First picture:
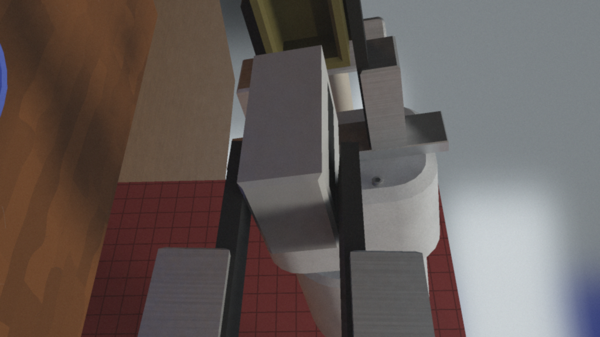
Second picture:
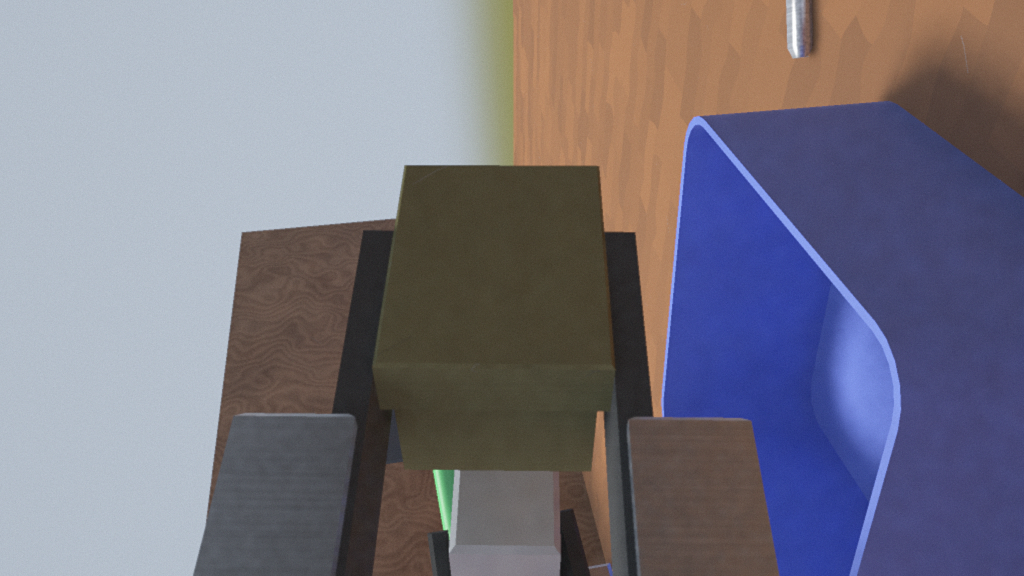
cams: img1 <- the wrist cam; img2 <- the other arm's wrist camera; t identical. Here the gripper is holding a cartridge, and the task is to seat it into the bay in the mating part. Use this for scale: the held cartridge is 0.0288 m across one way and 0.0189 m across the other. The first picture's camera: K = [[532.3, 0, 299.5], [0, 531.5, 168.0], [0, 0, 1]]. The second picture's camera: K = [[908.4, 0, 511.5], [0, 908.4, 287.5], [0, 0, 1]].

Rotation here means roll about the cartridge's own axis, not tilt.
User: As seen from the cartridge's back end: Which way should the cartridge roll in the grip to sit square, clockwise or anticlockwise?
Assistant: clockwise

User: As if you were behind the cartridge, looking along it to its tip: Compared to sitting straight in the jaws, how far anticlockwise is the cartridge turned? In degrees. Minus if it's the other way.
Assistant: 12
